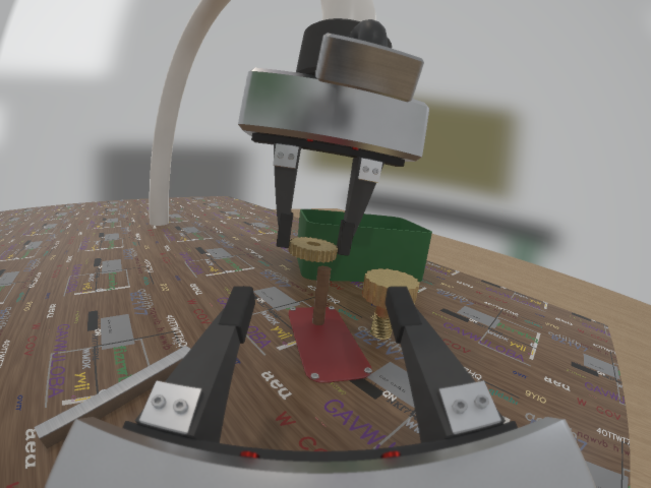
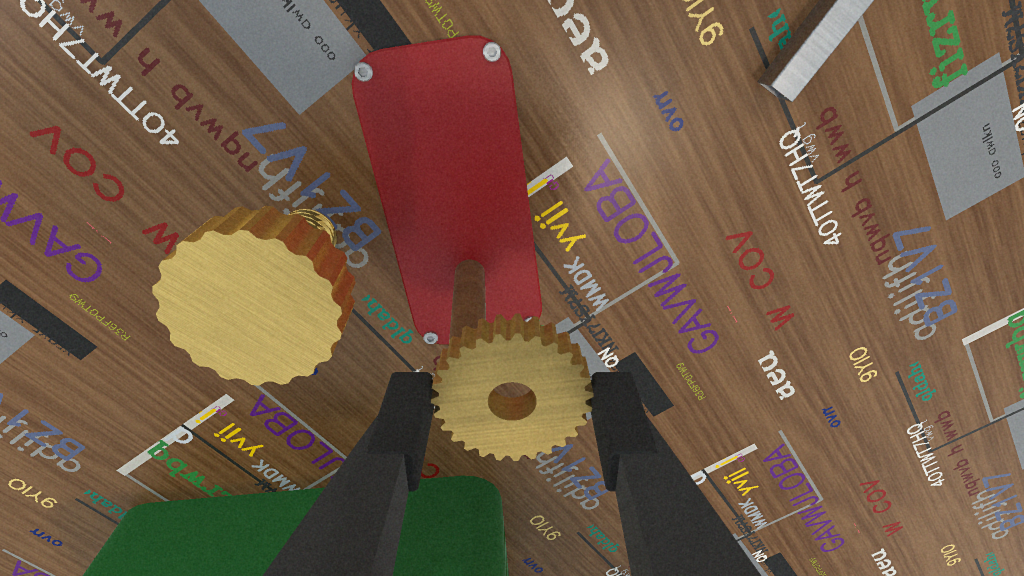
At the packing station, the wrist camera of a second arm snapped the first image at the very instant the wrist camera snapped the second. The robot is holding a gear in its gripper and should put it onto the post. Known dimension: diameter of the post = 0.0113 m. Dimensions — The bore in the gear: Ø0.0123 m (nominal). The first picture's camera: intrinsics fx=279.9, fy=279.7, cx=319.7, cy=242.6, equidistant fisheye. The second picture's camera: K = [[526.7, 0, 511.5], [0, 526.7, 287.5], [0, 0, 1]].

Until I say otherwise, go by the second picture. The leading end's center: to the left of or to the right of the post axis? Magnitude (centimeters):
right, 1.2 cm
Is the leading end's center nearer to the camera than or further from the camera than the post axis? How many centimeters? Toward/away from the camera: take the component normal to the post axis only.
nearer, 0.1 cm
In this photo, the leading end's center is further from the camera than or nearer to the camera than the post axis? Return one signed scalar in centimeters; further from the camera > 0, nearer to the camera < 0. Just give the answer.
-0.1
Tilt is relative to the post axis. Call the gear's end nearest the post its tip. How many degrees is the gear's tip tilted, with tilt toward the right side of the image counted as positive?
3°
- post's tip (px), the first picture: x=324, y=268
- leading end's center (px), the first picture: x=312, y=254
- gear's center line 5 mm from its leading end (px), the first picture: x=312, y=248
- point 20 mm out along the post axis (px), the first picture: x=326, y=246
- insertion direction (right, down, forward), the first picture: [-0.10, 0.96, 0.25]
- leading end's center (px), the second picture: x=512, y=379
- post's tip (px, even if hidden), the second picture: x=467, y=357
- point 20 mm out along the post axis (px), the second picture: x=466, y=403
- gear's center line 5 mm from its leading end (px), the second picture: x=512, y=391
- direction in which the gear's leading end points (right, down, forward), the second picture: [0.00, -0.47, 0.89]
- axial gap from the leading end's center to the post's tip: 1.2 cm
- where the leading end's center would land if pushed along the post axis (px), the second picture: x=509, y=352
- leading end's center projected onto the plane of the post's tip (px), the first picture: x=310, y=267
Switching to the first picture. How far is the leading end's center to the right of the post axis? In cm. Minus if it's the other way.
-1.2
